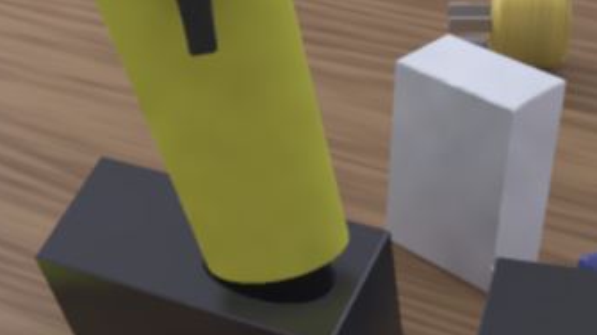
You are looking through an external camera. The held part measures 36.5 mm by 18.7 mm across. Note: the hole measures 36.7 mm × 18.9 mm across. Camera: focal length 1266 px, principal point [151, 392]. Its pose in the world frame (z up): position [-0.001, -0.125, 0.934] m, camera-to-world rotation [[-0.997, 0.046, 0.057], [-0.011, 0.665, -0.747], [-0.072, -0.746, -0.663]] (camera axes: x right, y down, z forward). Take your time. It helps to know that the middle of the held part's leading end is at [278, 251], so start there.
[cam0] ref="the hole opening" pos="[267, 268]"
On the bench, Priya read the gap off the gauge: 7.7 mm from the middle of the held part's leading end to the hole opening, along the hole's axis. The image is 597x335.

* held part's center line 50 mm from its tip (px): [236, 127]
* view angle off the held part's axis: 35°
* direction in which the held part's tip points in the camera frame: [0.27, 0.46, 0.85]
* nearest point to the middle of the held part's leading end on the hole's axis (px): [262, 250]
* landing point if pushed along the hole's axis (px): [282, 270]
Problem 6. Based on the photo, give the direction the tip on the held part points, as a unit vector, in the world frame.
[-0.20, -0.33, -0.92]
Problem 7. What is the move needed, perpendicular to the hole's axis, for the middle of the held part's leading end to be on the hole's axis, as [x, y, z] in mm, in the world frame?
[3.8, -1.5, -0.2]
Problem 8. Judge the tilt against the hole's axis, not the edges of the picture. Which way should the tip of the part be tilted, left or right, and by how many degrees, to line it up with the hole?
Left, 3 degrees
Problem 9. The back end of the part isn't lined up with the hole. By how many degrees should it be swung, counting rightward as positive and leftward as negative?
+3°
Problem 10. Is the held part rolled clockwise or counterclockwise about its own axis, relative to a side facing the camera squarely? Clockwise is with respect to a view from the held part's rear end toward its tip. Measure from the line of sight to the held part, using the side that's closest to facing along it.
clockwise
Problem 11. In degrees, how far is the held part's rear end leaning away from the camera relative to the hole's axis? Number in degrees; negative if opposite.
-3
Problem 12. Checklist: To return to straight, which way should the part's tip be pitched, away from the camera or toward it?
The tip should be pitched 3° toward the camera.
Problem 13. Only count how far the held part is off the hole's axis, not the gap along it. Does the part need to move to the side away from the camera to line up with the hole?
Yes
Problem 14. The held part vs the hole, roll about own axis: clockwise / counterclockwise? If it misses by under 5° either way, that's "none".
counterclockwise
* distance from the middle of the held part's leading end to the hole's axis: 4.1 mm
